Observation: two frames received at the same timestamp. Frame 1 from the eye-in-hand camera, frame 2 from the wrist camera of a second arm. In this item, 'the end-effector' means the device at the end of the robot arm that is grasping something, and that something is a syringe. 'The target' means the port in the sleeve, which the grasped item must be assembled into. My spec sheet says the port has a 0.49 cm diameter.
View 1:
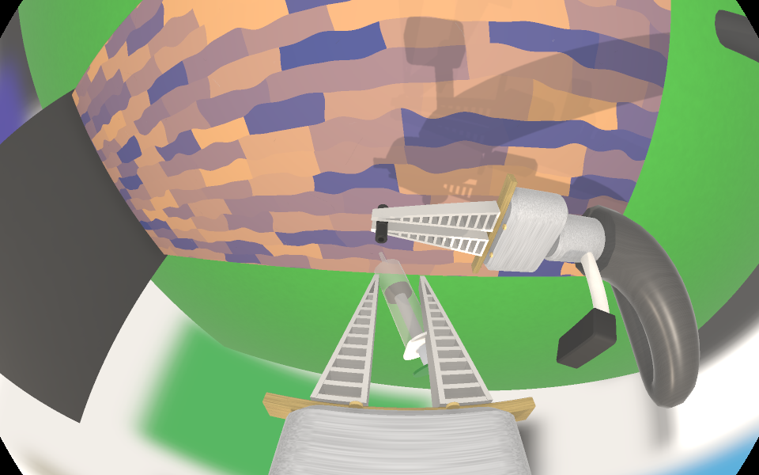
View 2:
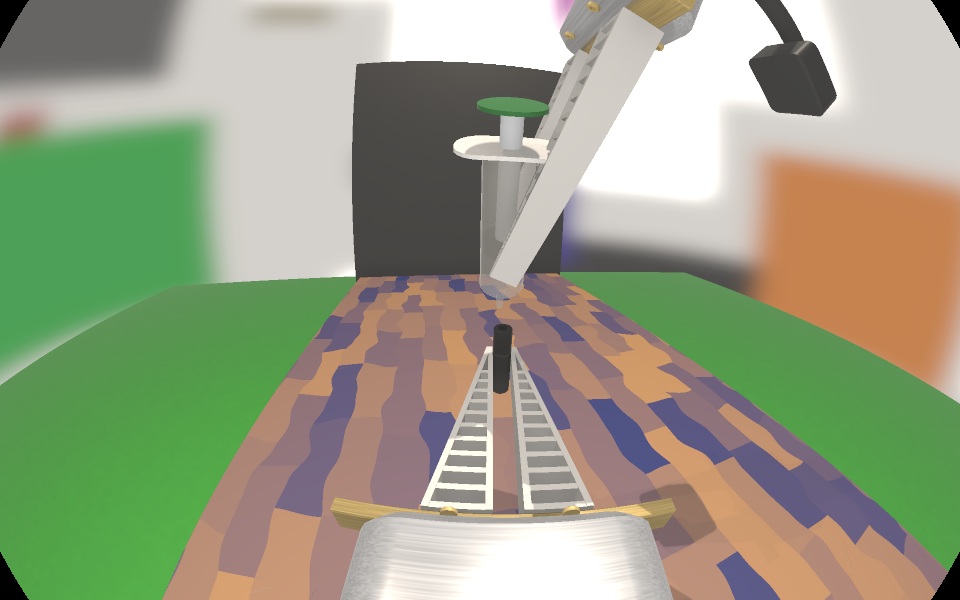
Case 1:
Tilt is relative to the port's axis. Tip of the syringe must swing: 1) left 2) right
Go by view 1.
2
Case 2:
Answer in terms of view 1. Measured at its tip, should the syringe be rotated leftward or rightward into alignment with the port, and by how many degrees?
Rightward, 21°
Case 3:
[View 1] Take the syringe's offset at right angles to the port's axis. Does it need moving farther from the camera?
No.
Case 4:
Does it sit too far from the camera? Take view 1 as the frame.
Yes.
